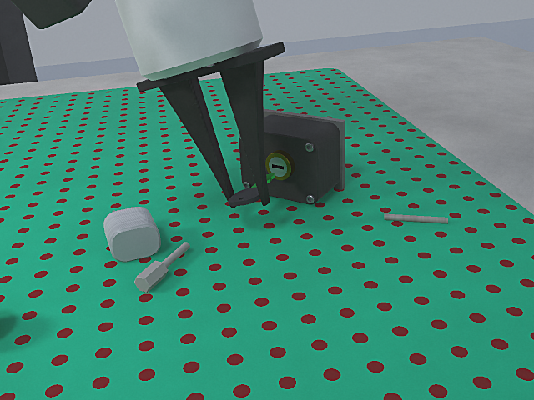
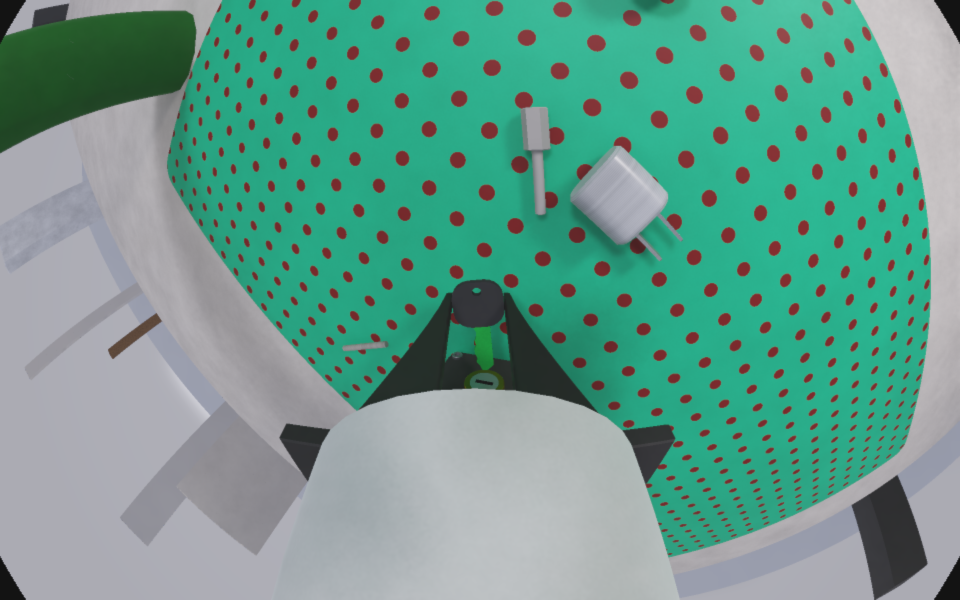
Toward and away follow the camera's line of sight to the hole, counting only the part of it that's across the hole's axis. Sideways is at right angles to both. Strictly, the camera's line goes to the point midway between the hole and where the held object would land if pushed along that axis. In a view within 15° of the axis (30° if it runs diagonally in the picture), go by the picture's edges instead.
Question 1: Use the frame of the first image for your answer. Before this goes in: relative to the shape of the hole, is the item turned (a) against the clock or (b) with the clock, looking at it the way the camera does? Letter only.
a
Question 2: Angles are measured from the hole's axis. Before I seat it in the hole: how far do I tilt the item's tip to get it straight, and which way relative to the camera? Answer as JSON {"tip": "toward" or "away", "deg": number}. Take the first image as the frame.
{"tip": "toward", "deg": 4}
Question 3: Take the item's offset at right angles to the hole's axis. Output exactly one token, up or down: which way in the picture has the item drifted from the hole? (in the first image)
down
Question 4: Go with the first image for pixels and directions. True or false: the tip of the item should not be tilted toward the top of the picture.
True
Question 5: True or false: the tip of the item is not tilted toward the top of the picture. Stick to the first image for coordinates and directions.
False
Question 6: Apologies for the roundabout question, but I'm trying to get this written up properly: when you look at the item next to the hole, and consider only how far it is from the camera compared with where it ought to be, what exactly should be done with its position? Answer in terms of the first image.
Move it closer to the camera
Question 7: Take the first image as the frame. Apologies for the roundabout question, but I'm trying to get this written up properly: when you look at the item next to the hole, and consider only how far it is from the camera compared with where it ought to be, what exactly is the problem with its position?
It's too far from the camera
